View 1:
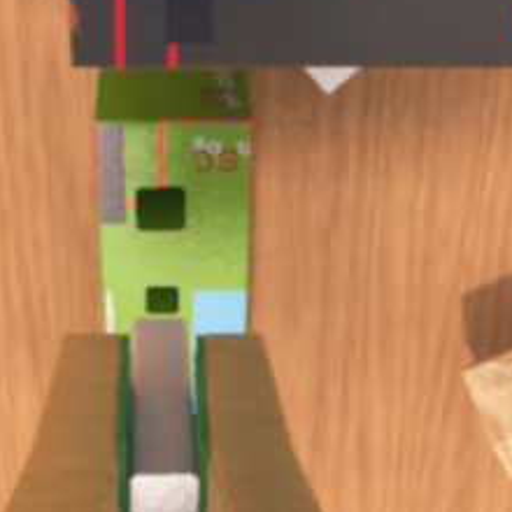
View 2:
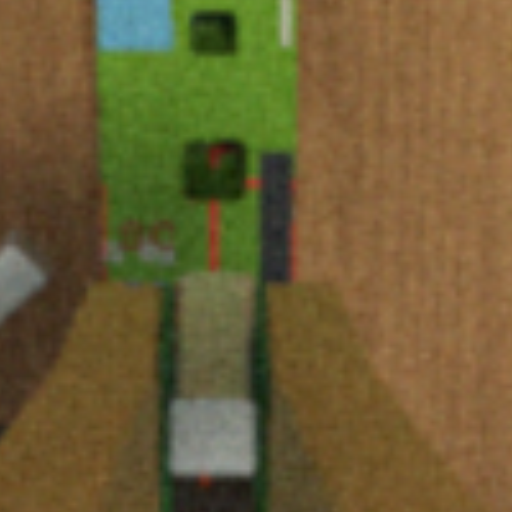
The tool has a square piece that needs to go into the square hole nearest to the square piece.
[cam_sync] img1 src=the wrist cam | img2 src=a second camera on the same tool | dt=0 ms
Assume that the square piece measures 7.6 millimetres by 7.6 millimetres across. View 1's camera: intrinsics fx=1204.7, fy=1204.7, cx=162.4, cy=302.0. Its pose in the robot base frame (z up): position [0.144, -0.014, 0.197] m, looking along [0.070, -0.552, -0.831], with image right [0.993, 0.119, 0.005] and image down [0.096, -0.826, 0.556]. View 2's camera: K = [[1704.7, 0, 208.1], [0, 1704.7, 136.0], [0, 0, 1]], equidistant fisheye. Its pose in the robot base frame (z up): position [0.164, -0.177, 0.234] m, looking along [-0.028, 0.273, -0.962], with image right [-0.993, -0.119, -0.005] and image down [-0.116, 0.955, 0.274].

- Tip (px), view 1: [159, 340]
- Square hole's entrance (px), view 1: [160, 209]
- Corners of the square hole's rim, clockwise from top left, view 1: [134, 187], [186, 186], [186, 231], [135, 231]
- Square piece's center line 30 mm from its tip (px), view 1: [164, 488]
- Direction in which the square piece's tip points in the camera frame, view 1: [-0.02, -0.55, 0.84]
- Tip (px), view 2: [217, 305]
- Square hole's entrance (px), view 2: [214, 171]
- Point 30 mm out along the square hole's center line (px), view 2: [214, 248]
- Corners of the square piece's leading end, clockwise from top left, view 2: [182, 272], [253, 272], [252, 338], [182, 337]
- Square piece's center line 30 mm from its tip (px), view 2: [212, 427]
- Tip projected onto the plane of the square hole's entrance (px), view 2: [217, 189]
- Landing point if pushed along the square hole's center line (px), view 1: [158, 196]
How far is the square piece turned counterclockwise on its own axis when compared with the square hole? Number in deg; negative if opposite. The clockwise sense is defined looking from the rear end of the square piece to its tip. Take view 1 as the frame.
-1
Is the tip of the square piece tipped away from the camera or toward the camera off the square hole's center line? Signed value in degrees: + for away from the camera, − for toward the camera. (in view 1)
0
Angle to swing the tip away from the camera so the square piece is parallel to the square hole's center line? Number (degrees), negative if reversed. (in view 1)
0
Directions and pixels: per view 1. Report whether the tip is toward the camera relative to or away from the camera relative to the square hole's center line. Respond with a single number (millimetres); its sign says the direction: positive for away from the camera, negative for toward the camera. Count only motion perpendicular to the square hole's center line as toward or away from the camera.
-2.5
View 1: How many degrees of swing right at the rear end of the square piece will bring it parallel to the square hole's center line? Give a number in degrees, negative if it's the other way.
-1
